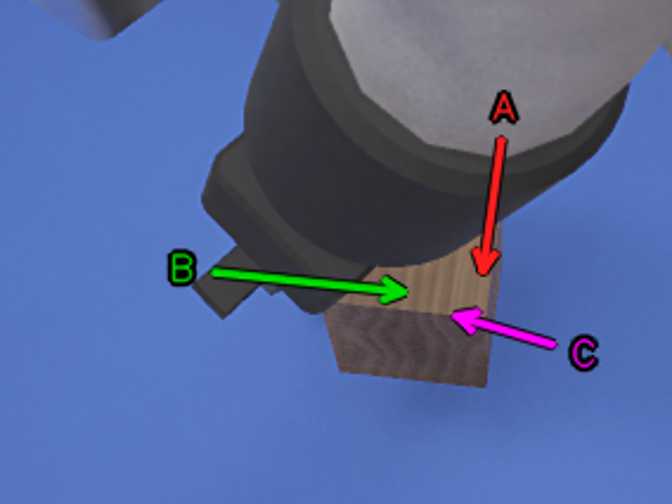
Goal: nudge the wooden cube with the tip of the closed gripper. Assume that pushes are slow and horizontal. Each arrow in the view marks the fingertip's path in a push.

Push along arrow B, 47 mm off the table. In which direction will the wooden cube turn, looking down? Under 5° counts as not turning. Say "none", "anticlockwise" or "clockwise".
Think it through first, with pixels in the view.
The push goes from (214, 272) to (403, 292).
In the view, it goes mostly right.
The center of mass is at (419, 278). Projected to the push's height, it's at (416, 255).
The push's line passes below the center of mass.
Pushing right, below the center of mass, turns it counterclockwise.
Answer: anticlockwise
